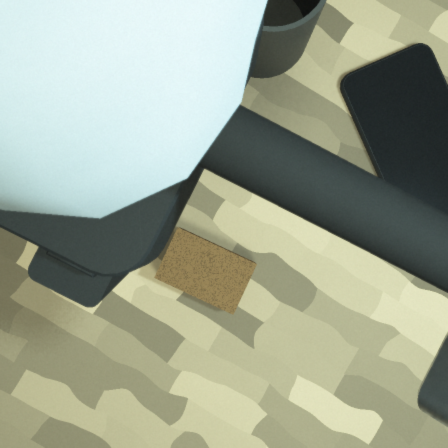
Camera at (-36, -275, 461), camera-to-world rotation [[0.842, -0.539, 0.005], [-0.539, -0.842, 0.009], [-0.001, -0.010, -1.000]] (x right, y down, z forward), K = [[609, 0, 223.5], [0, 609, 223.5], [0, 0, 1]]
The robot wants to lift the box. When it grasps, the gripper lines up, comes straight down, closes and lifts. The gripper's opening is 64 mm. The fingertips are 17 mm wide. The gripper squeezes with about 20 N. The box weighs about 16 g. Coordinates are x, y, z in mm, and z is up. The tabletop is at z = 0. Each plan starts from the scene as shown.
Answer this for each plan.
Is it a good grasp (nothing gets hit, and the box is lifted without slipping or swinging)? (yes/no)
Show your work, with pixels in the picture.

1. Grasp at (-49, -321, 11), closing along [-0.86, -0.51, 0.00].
Open fingertips: (223, 331) and (262, 253)
Their height above the table: 11 mm
Way in: clear.
The fingers overlap it by 15 mm from their tips.
Width at the pads: 39 mm
Once gripped, the pads press on it head-on.
Weight: about 16 g
Center of mass: (206, 269), 29 mm horizontally from the middle of where it's gripped
The pads can hold that.
Answer: yes

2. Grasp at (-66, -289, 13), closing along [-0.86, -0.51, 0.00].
Open fingertips: (180, 307) and (219, 229)
Their height above the table: 13 mm
Way in: clear.
The fingers overlap it by 13 mm from their tips.
Width at the pads: 39 mm
Once gripped, the pads press on it head-on.
Weight: about 16 g
Center of mass: (206, 269), 5 mm horizontally from the middle of where it's gripped
The pads can hold that.
Answer: yes

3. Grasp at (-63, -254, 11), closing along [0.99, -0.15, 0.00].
Open fingertips: (138, 243) and (217, 208)
Their height above the table: 11 mm
Way in: clear.
The fingers overlap it by 15 mm from their tips.
They meet a corner or a slope.
That's too steep for friction to hold.
Answer: no

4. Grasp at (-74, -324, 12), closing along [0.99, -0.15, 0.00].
Open fingertips: (176, 331) and (255, 295)
Their height above the table: 12 mm
Way in: clear.
The fingers overlap it by 14 mm from their tips.
They meet a corner or a slope.
That's too steep for friction to hold.
Answer: no

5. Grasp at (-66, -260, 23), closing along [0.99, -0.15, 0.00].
Open fingertips: (137, 253) and (218, 217)
Their height above the table: 23 mm
Way in: clear.
The fingers overlap it by 3 mm from their tips.
They only catch its edge, so the first finger pushes it aside.
Answer: no
